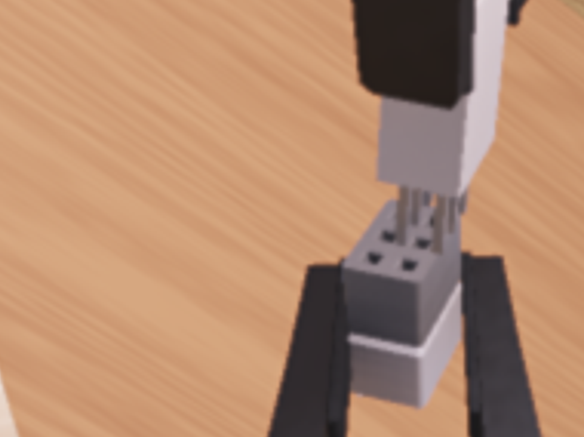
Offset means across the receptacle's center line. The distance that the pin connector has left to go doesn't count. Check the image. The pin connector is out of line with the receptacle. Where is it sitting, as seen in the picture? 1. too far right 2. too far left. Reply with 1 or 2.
1
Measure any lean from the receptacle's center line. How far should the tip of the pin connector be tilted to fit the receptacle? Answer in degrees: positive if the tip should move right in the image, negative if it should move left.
+5°
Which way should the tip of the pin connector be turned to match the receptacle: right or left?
Right
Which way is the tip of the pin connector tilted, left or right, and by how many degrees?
Left, 5 degrees
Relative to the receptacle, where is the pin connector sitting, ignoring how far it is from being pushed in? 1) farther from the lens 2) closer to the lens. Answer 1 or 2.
2
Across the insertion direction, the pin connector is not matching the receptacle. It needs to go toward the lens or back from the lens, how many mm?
Back from the lens, 1.7 mm.
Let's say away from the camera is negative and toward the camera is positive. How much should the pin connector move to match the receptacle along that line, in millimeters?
-1.7 mm
